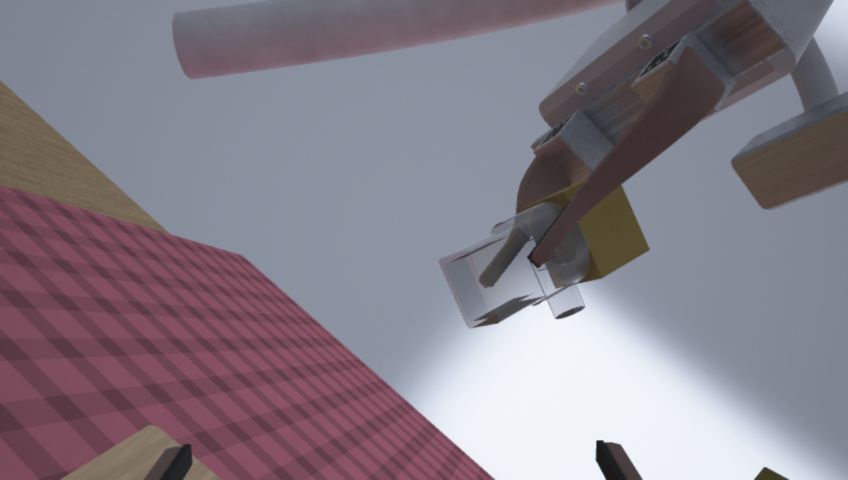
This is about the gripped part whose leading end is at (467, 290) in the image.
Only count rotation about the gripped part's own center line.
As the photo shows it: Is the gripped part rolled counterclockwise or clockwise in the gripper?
clockwise
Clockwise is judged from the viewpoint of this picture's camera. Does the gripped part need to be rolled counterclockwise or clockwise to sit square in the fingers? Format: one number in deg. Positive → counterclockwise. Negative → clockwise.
5
